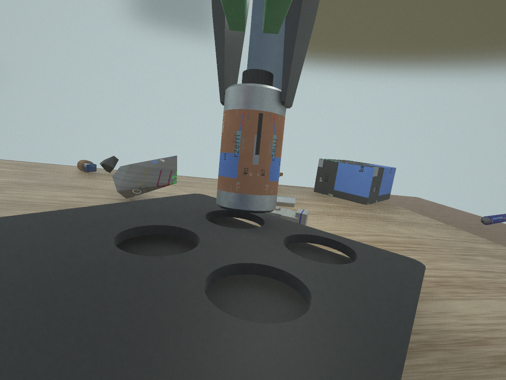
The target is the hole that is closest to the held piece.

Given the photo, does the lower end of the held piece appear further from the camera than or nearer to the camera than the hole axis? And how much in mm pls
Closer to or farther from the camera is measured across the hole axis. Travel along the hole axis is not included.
Can't tell exactly from this view: probably between 8.0 mm nearer and 3.0 mm further. A closer look or another angle would help.
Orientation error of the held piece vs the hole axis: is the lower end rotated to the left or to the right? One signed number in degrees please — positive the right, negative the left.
2
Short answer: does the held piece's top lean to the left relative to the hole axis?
Yes
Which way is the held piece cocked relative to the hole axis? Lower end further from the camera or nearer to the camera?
Nearer
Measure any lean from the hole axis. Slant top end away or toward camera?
toward
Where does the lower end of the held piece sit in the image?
[245, 207]
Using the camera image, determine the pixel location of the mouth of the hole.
[235, 218]
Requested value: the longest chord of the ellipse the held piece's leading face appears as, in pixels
54 px
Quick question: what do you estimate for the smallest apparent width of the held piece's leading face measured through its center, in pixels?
9 px
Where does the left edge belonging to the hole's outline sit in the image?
[205, 215]
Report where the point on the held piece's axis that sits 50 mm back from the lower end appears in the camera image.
[252, 138]
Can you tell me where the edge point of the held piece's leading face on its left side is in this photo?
[218, 205]
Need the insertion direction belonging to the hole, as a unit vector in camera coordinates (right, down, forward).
[-0.12, 0.97, 0.19]
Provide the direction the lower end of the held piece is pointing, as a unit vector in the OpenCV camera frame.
[-0.09, 0.99, 0.09]
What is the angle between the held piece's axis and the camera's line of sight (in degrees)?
81 degrees
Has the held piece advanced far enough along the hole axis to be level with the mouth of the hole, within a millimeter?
No
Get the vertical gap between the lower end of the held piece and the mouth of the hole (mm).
10.6 mm
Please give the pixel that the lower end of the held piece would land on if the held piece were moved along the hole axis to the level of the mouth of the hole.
[244, 221]
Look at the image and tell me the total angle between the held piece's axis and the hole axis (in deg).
6 degrees
